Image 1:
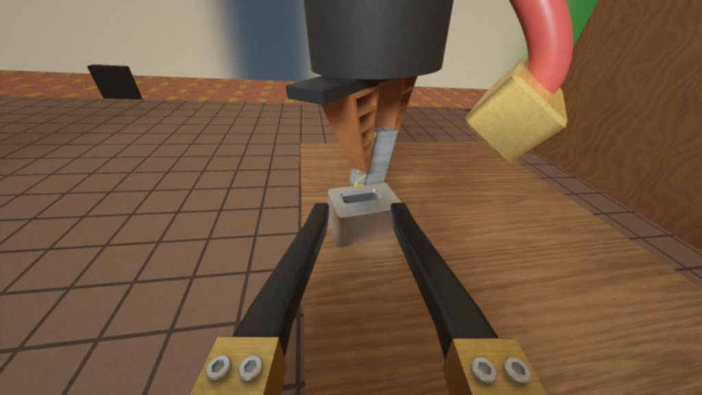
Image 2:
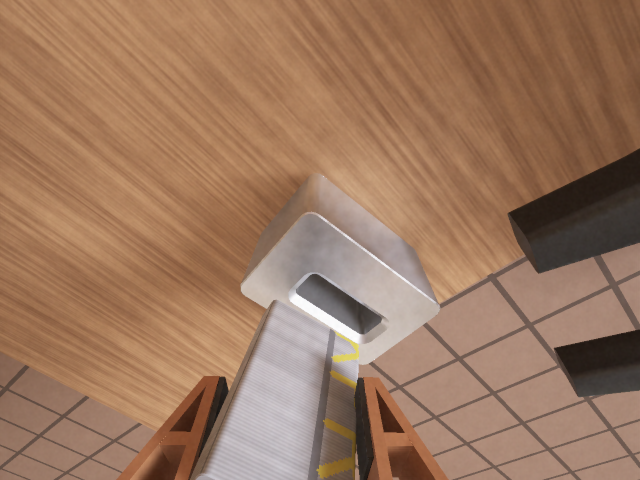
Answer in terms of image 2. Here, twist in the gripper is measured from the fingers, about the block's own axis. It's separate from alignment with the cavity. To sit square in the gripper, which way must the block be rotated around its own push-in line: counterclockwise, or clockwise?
It must be rotated counterclockwise, by 29 degrees.
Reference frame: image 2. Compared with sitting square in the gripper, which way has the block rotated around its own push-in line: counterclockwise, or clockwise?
It has rotated clockwise, by 29 degrees.
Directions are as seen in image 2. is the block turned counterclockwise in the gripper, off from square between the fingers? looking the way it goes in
no
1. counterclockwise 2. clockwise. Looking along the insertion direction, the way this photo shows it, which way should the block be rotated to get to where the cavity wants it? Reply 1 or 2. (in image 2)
2
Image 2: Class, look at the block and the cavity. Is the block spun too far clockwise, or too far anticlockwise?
anticlockwise
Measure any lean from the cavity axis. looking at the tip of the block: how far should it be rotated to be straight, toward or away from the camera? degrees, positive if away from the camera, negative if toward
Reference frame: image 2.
-3°
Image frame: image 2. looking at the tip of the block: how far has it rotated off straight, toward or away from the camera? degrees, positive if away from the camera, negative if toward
+3°
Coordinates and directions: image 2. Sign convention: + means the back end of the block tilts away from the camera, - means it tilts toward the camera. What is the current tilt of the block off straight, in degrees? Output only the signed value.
-3
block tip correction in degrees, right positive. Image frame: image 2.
-6
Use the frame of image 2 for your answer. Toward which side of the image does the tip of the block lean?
Right
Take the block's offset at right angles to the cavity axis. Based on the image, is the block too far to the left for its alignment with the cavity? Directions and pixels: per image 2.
Yes
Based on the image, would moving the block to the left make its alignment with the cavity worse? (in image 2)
Yes
